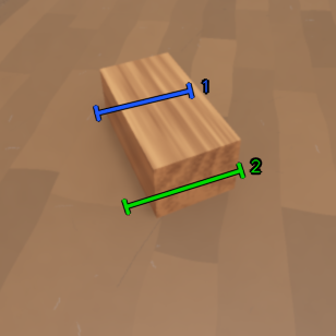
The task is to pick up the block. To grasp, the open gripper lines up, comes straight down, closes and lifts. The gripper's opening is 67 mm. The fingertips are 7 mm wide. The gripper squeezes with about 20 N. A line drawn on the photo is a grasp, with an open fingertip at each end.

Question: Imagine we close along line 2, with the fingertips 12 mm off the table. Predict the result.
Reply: It's held firmly, and lifts cleanly.
